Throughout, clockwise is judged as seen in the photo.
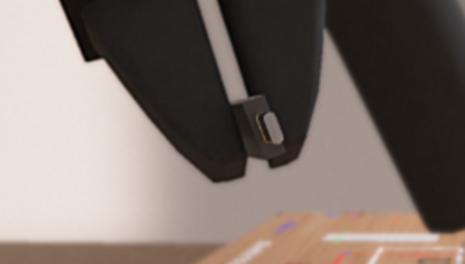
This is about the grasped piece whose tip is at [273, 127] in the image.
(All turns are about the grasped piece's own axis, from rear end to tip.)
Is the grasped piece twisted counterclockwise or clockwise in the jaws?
counterclockwise
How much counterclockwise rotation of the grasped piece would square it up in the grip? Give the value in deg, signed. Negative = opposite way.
-6
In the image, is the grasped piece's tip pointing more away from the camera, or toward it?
toward
